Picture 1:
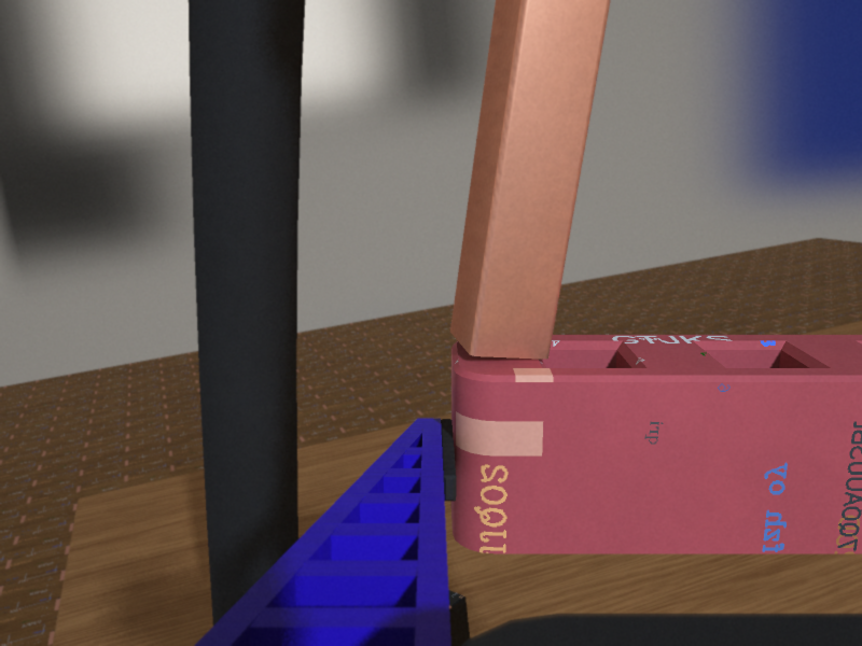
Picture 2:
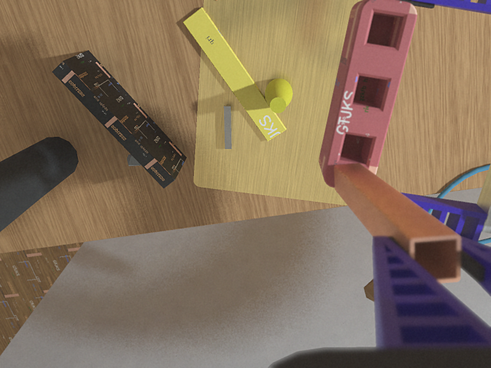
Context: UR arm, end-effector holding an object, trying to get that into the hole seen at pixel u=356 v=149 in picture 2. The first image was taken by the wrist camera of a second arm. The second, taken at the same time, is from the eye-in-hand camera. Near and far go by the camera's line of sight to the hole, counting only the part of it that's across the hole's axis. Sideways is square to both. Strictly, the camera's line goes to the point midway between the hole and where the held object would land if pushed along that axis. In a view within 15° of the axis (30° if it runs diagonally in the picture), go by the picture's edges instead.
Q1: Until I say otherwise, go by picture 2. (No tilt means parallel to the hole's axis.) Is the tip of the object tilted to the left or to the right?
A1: The tip is tilted to the left.
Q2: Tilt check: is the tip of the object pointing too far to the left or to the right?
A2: left
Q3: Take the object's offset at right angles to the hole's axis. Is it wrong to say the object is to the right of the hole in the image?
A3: Yes
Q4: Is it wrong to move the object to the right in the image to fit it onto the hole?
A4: No
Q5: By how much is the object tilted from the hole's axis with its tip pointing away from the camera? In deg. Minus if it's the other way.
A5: 4
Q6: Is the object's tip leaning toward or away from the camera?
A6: It's leaning away from the camera.
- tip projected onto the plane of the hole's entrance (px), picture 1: (497, 351)
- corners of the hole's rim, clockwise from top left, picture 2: (345, 134), (373, 138), (366, 165), (339, 160)
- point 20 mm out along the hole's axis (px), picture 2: (362, 159)
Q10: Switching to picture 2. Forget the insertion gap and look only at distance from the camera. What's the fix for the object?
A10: Move it toward the camera.
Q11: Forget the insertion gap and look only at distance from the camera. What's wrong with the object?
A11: Too far from the camera.
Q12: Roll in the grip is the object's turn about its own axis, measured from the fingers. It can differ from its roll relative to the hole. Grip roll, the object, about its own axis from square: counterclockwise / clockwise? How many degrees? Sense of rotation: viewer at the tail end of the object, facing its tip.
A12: counterclockwise, 4°
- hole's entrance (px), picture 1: (584, 353)
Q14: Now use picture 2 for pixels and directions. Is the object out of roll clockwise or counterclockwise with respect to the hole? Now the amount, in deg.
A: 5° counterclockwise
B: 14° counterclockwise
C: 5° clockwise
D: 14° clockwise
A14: B
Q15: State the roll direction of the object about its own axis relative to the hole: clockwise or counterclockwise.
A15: counterclockwise
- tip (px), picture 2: (347, 177)
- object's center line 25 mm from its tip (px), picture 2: (358, 186)
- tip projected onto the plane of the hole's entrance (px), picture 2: (347, 176)
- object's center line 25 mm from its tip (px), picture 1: (518, 210)
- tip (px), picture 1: (497, 344)
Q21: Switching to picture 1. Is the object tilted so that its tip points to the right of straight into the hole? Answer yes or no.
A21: no
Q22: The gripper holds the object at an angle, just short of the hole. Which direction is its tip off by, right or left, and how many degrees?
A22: Left, 7 degrees
